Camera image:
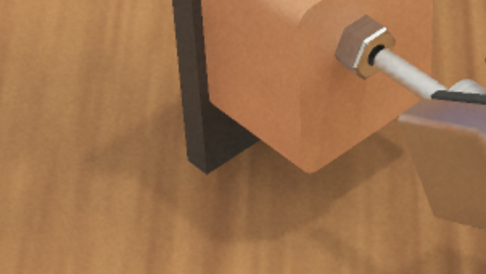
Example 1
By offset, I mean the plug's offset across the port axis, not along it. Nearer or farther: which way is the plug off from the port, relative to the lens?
Nearer

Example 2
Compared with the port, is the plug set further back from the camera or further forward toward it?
Further forward
